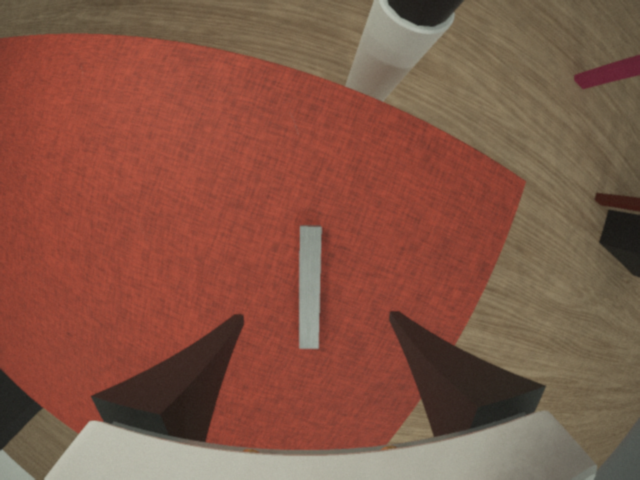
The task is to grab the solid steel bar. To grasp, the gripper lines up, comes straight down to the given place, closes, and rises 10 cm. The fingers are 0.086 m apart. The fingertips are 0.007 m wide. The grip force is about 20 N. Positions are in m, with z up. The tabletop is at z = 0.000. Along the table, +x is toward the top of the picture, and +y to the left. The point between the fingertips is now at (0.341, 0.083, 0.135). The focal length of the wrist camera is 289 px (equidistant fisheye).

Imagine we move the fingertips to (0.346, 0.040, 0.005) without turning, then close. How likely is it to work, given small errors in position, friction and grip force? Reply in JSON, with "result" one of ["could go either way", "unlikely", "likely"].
{"result": "unlikely"}
